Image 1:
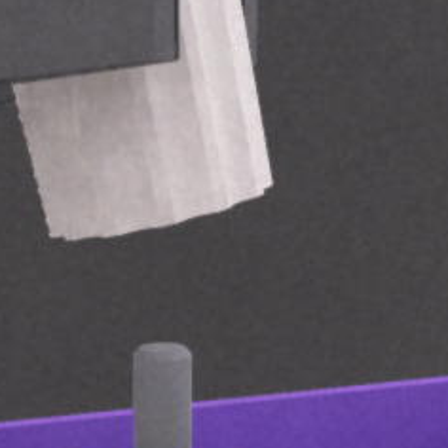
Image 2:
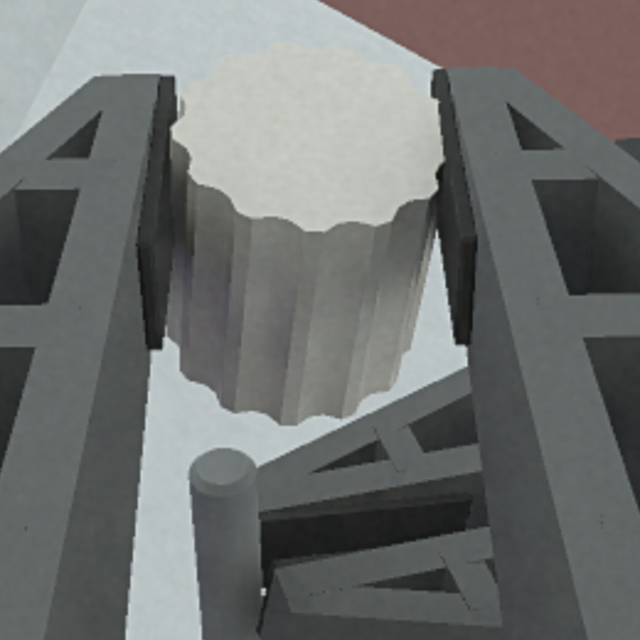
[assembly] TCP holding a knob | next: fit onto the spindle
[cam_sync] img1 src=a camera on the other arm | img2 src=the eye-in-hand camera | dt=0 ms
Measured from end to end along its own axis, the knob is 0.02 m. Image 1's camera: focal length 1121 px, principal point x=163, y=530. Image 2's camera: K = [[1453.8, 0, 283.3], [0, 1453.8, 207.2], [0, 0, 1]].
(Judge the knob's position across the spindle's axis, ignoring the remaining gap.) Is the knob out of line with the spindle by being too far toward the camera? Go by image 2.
No
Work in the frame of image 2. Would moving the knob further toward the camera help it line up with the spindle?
Yes
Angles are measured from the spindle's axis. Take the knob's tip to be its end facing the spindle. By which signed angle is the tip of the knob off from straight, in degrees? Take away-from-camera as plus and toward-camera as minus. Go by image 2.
+11.1°
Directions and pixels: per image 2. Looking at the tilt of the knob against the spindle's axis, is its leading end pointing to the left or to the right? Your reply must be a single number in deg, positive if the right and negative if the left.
-5.4
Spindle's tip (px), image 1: x=162, y=347
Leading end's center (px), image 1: x=160, y=208
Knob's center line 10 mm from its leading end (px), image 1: x=132, y=78
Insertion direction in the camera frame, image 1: [0.01, 0.93, 0.37]
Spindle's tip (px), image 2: x=222, y=465
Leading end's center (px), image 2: x=288, y=325
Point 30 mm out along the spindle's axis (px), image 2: x=200, y=139
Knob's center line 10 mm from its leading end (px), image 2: x=300, y=232
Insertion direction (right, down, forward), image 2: [0.02, 0.83, 0.56]
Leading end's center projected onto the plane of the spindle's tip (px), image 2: x=292, y=449
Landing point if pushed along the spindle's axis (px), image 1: x=161, y=361
